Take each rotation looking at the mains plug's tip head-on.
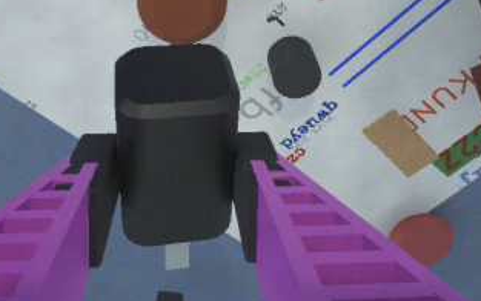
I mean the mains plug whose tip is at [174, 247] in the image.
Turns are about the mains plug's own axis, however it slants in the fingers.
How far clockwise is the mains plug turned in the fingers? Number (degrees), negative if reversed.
6.3
